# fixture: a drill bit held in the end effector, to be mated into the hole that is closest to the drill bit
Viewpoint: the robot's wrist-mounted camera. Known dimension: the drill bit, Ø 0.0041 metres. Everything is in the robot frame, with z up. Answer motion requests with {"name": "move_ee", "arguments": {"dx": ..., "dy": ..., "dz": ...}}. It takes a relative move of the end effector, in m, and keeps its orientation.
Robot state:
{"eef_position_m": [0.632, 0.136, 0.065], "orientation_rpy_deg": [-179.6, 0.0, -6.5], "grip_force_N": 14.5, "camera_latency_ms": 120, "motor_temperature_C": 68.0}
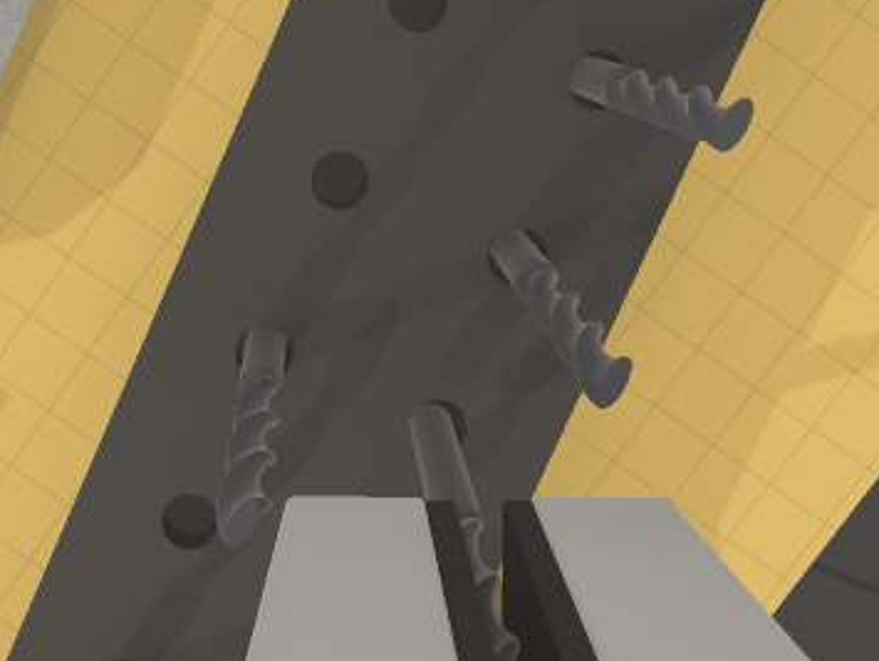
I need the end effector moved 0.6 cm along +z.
{"name": "move_ee", "arguments": {"dx": 0.000, "dy": 0.000, "dz": 0.006}}
